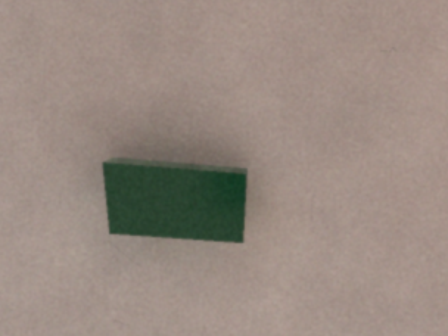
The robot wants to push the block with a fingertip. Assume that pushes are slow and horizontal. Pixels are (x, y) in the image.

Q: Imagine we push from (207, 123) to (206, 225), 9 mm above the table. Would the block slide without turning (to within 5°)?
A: No
